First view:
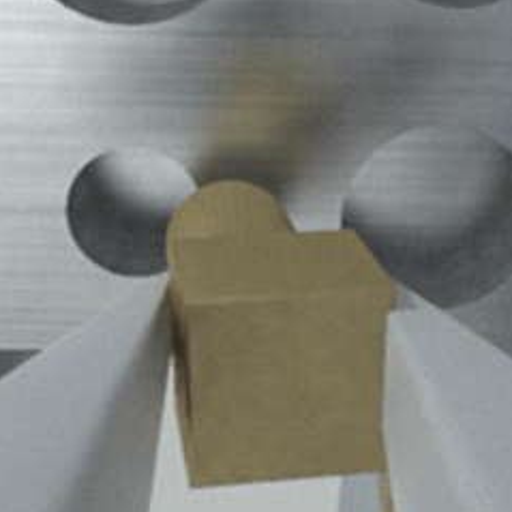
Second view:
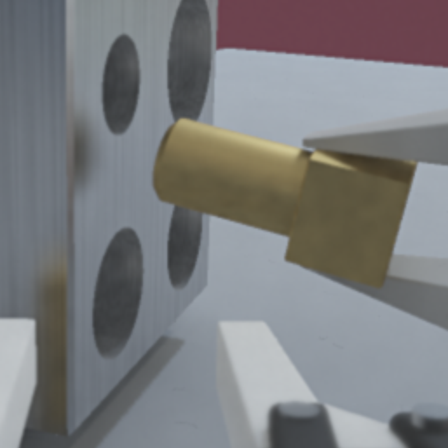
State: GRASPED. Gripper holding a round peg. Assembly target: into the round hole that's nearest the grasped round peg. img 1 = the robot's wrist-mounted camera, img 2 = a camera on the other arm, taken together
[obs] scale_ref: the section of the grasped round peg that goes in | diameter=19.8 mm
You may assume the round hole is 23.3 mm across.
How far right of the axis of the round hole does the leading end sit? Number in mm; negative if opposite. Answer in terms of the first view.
+15.6
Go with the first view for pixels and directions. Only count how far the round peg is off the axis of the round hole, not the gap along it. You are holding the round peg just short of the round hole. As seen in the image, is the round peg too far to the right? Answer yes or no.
Yes
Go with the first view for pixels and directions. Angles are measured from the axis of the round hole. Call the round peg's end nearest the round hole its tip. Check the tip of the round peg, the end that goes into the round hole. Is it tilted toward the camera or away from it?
Away from it
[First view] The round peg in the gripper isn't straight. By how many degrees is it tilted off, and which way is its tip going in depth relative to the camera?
4.0°, tip away from the camera
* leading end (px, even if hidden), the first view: (227,237)
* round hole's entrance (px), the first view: (134,214)
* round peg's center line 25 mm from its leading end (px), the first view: (251,295)
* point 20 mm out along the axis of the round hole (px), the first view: (118,257)
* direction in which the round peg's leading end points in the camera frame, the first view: [-0.14, -0.35, 0.93]
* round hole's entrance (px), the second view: (121,85)
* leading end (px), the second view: (164,157)
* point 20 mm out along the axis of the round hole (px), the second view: (205,91)
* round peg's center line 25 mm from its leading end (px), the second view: (269,186)
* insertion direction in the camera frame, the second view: [-0.93, -0.11, 0.36]
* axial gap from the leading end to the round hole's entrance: 10.8 mm
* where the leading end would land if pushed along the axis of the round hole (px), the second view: (121,153)
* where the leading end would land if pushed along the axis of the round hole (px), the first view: (229,215)
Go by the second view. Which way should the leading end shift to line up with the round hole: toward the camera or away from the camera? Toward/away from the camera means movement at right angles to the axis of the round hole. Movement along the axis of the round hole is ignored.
toward
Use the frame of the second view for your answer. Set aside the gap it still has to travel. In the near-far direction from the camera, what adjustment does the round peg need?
Move it nearer the camera.
